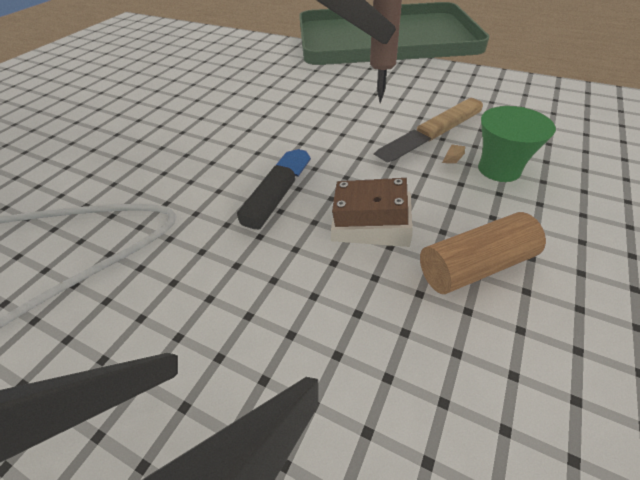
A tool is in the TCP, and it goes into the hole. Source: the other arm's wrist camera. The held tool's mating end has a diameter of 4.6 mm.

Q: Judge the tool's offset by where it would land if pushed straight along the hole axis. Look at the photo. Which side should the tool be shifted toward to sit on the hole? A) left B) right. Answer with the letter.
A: A
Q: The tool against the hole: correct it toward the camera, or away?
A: toward the camera
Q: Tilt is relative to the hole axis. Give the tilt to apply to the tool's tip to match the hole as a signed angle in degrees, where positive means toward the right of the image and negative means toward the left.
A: +7.9°
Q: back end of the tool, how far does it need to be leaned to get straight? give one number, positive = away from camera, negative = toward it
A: -17.0°
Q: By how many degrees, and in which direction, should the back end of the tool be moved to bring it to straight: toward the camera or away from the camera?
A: 17.0°, toward the camera
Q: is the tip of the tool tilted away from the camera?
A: no
